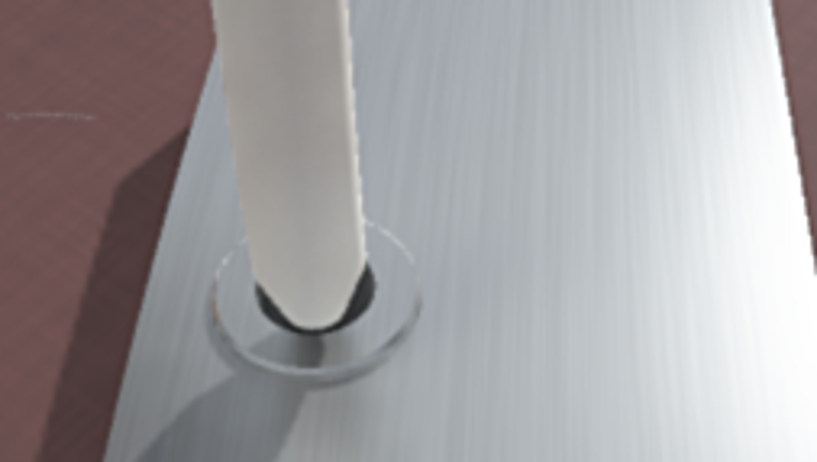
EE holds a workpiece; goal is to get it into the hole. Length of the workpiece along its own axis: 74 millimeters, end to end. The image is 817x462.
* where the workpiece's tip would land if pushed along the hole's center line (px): [317, 324]
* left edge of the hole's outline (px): [255, 295]
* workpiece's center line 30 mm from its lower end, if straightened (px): [280, 17]
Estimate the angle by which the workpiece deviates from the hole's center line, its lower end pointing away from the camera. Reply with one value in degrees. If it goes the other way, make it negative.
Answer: 0
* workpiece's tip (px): [314, 304]
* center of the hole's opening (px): [315, 287]
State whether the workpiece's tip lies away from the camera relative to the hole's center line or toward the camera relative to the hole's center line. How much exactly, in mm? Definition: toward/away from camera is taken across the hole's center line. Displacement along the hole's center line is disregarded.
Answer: toward, 4.2 mm
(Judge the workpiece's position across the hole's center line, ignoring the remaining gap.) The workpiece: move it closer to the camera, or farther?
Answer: Farther
